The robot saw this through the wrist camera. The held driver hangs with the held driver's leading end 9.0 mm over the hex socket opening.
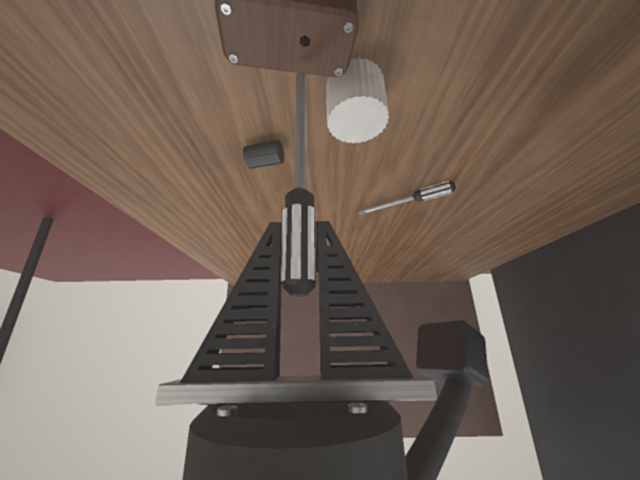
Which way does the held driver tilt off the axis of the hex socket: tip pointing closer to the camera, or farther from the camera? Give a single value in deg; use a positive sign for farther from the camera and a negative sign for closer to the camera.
0

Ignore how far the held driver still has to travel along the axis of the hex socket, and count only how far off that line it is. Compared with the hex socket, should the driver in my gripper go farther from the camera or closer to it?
It should go closer to the camera.

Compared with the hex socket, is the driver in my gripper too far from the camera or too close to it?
It's too far from the camera.

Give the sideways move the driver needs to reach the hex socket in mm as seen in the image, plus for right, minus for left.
+1.9 mm

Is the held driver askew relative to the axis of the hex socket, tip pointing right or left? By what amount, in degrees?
0°
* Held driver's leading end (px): x=300, y=76
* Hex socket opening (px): x=304, y=41
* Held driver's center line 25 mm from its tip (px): x=300, y=112
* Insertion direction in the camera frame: [-0.02, -0.93, 0.36]
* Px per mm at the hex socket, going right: 2.0
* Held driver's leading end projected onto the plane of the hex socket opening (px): x=301, y=64
